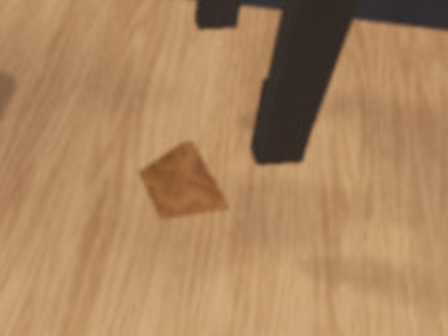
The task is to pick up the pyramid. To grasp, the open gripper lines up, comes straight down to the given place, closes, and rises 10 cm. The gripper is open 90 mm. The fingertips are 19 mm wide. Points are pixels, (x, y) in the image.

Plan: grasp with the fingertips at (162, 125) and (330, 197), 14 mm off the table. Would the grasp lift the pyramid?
No.
